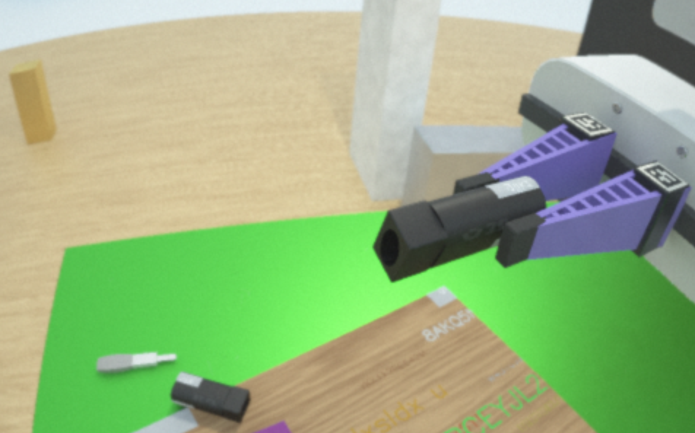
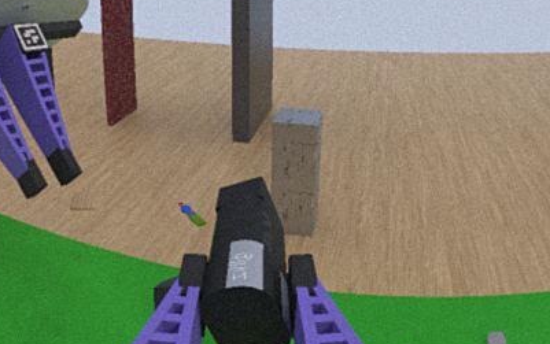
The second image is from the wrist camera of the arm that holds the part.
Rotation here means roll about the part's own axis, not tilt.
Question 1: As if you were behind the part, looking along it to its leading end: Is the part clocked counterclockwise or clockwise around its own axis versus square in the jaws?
counterclockwise
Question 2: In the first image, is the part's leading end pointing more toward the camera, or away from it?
toward
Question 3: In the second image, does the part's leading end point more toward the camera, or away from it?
away
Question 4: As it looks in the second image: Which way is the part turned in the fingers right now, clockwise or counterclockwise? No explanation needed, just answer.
counterclockwise
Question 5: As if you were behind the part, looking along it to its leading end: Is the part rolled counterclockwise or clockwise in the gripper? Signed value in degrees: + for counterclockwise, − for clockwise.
20
